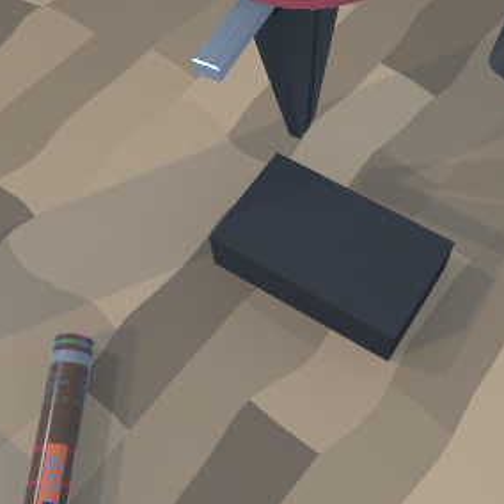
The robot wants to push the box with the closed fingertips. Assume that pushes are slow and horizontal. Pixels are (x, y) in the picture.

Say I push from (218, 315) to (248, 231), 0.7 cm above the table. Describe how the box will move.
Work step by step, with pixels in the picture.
In the picture, it goes mostly up.
The center of mass is at (330, 253). Projected to the push's height, it's at (329, 258).
The push's line passes left of the center of mass.
Pushing up, left of the center of mass, turns it clockwise.
Answer: It slides, and turns clockwise by about 30° (seen from above).
